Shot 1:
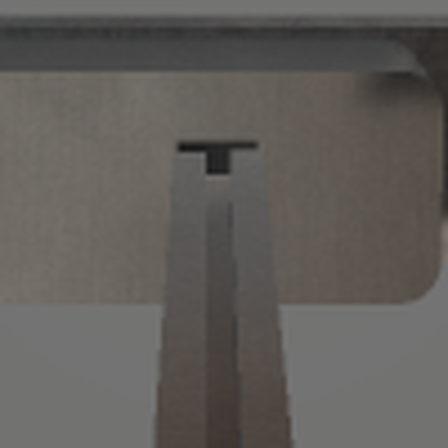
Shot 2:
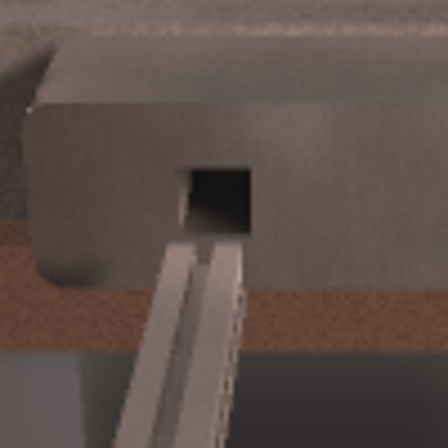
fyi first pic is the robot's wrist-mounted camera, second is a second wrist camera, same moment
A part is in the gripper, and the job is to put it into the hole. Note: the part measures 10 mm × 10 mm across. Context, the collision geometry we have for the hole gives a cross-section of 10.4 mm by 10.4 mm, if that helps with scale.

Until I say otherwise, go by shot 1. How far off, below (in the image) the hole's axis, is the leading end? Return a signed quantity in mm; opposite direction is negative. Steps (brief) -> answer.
Leading end at (218, 194), hole at (218, 183)
Gap along the axis ≈ 20.6 mm
Pushed straight in, it lands at (218, 161)
Its miss has a component of 22.5 px toward the top of the picture
Scale that way ≈ 8.05 px/mm
Offset = 22.5 / 8.05 = 2.8 mm
=> -2.8

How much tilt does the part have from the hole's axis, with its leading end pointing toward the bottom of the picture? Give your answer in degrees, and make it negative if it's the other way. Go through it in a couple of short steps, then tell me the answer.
Leading end at (218, 194)
50 mm back along its center line: (220, 333)
If it were straight, that would be at (216, 302)
The difference has a component of 30.8 px toward the bottom of the picture
At about 10.77 px/mm, that's 30.8 / 10.77 = 2.9 mm
Its tail end leans asin(2.9 / 50) = 3° that way, so its leading end points toward the top of the picture
=> -3

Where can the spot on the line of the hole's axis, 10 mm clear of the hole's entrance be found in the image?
(218, 200)

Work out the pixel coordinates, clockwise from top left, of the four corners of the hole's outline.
(176, 142), (261, 142), (261, 225), (176, 225)

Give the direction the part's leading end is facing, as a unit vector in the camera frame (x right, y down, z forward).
[-0.01, -0.20, 0.98]

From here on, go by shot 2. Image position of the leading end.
(206, 278)

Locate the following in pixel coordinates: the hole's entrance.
(215, 202)

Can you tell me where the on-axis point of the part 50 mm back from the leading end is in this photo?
(172, 441)

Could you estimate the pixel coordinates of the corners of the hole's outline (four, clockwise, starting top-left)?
(177, 168), (249, 168), (251, 235), (181, 235)

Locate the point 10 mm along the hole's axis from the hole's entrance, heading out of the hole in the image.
(210, 229)

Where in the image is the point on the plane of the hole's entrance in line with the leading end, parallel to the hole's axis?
(215, 219)

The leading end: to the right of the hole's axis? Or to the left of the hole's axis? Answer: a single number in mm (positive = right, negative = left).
0.5
